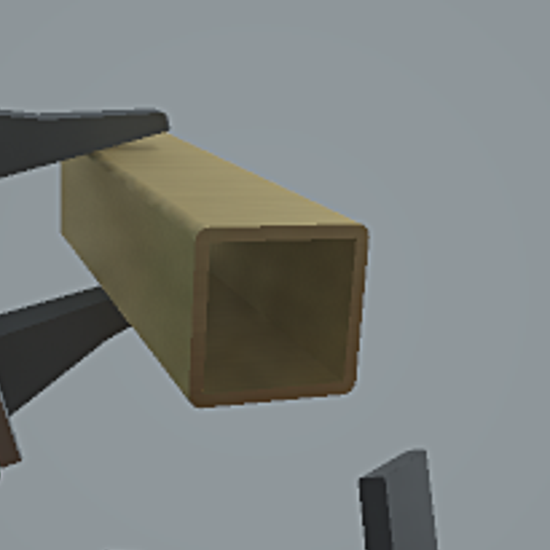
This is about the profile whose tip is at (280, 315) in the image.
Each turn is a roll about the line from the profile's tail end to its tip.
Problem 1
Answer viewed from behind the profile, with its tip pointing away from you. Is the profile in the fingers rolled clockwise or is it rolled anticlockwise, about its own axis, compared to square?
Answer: Anticlockwise
